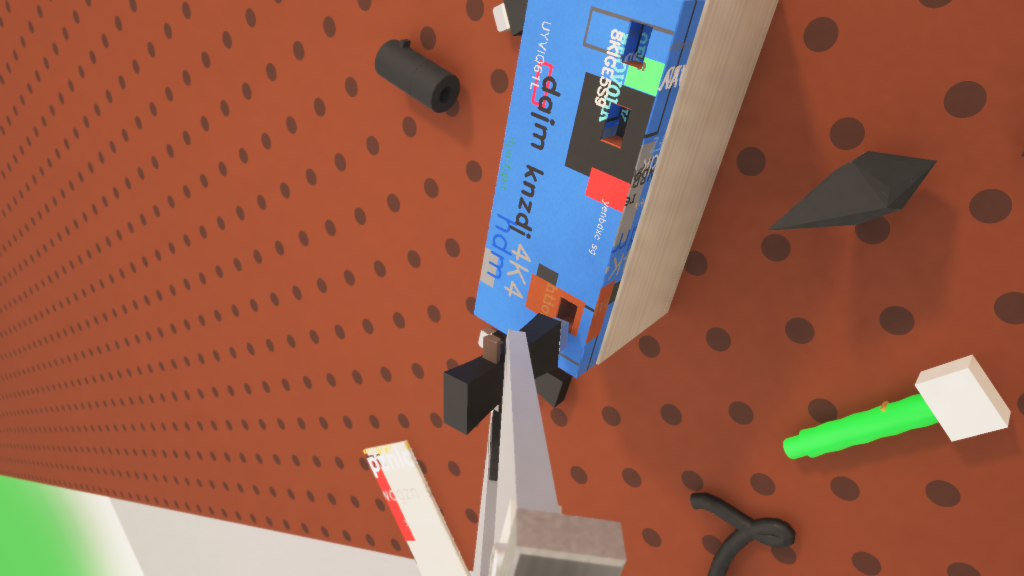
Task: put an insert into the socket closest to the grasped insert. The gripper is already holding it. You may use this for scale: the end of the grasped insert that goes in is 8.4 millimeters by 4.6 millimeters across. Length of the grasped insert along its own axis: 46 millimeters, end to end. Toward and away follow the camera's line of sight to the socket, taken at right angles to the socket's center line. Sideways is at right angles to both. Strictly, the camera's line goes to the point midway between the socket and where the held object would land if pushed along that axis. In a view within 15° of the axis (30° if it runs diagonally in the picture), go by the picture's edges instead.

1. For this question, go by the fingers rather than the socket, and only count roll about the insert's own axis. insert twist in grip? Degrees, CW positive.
-9°
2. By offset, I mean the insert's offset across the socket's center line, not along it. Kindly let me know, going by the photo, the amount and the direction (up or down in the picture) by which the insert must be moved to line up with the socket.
Up, 3 mm
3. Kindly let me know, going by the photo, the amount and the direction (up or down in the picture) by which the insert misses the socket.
Down, 3 mm
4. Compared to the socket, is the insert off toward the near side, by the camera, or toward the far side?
Toward the far side, 2 mm.
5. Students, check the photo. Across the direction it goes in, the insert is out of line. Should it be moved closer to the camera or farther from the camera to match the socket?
Closer
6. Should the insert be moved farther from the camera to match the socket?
No
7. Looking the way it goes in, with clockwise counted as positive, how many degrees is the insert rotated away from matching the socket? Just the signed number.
-9
